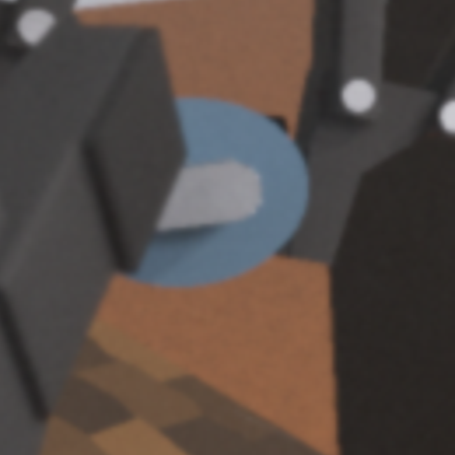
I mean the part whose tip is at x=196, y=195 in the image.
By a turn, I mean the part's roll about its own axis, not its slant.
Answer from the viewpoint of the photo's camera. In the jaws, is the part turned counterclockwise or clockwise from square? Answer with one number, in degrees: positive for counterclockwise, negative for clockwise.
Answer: 17
